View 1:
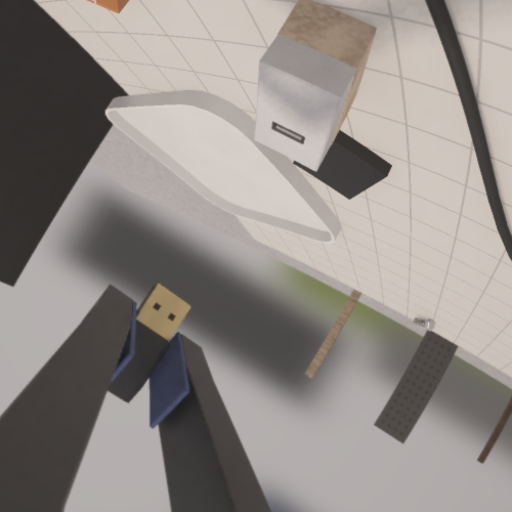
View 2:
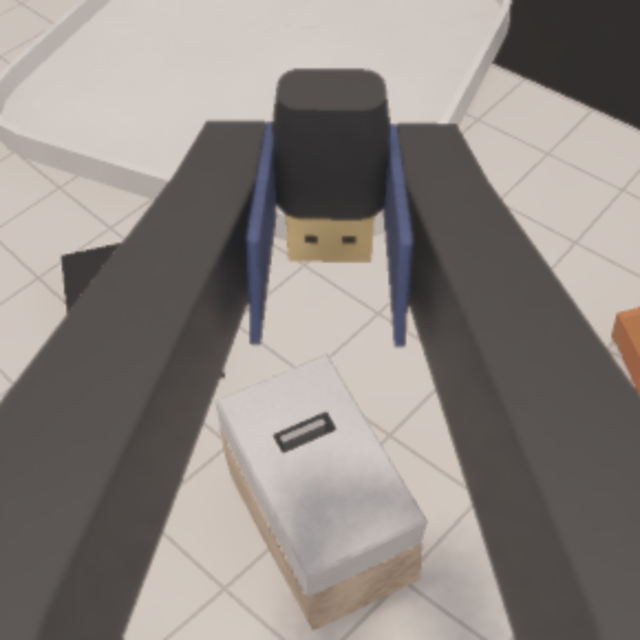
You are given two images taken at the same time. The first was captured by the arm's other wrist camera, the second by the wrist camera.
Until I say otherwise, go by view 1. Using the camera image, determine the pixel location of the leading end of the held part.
(172, 294)
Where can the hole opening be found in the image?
(288, 133)
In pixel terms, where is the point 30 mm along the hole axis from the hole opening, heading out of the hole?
(246, 200)
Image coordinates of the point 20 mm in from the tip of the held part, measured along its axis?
(134, 353)
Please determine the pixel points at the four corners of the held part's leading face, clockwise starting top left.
(154, 283), (158, 283), (191, 306), (186, 305)
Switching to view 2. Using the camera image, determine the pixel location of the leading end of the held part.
(330, 250)
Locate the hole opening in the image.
(304, 432)
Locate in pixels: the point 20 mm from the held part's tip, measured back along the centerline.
(330, 159)
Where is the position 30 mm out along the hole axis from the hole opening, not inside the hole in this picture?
(303, 361)
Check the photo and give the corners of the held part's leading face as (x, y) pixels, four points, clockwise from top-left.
(289, 237), (371, 238), (371, 263), (287, 262)
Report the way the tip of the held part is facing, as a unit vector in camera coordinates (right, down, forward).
[0.02, 0.72, 0.69]
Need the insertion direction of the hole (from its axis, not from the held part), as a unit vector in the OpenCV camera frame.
[0.02, 0.72, 0.69]
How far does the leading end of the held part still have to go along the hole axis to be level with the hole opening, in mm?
68.6 mm
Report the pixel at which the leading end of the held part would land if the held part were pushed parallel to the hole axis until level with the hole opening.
(326, 445)
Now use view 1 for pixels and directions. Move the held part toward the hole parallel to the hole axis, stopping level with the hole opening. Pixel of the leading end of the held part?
(282, 122)
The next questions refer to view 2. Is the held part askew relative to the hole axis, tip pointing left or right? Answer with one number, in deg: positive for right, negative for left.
0
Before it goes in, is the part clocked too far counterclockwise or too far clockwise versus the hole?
clockwise
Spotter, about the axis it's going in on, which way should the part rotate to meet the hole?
Counterclockwise
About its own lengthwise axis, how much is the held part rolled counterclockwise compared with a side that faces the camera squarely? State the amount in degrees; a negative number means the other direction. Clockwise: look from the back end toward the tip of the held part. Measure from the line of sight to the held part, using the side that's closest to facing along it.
0
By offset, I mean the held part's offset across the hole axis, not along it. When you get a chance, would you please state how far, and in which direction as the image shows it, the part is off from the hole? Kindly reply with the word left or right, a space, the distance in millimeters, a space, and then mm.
right 4.3 mm
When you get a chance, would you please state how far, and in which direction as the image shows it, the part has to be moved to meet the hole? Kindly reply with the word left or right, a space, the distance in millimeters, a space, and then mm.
left 4.3 mm
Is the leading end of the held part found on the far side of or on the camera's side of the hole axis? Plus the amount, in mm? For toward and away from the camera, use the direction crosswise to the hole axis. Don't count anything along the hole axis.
3.1 mm to the camera's side
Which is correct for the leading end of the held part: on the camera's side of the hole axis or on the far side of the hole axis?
Camera's side
